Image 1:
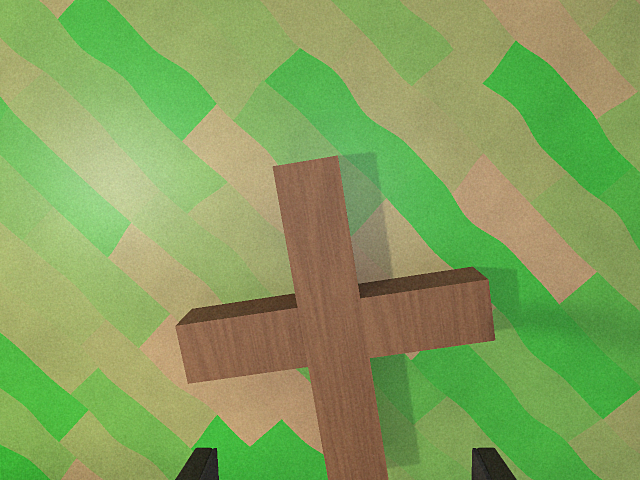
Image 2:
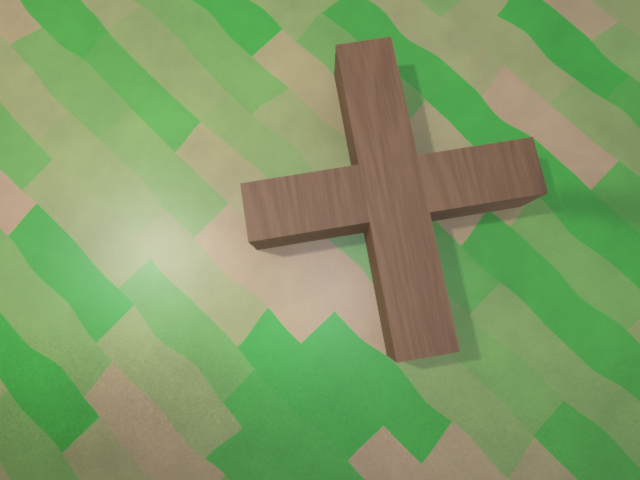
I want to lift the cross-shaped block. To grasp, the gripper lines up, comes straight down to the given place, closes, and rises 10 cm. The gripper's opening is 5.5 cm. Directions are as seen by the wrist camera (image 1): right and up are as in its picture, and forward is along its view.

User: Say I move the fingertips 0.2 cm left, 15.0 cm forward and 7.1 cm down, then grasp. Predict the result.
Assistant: A finger hits the cross-shaped block on the way in.

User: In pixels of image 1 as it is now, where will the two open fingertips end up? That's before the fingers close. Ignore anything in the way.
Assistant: (272, 473) and (379, 474)

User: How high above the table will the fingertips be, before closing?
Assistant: 1.5 cm
